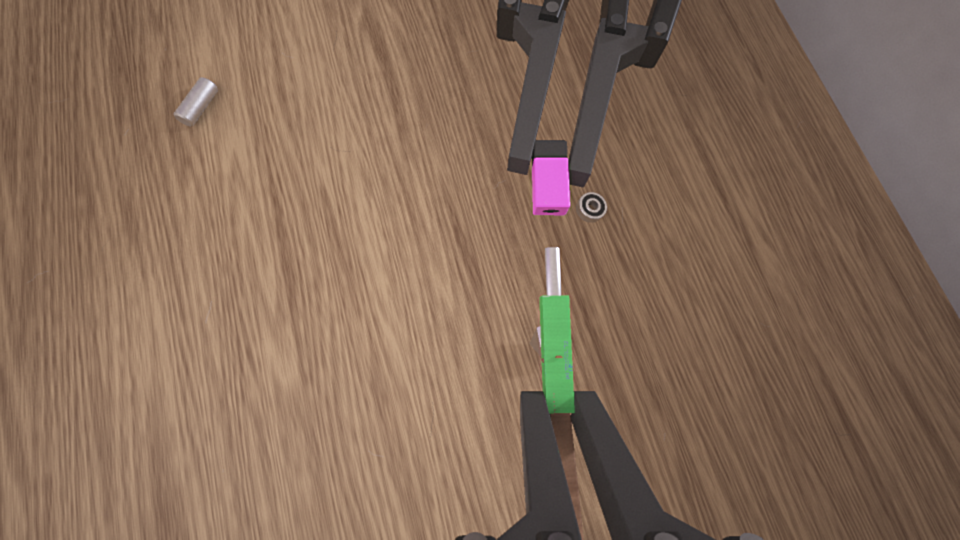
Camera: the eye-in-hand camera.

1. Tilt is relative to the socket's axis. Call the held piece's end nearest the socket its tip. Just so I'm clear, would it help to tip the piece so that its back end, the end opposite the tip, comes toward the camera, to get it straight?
Yes
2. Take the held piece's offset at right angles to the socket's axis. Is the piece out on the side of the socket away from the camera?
Yes
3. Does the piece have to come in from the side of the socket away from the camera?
Yes
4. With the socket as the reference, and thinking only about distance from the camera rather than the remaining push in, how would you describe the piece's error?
Further from the camera than the target
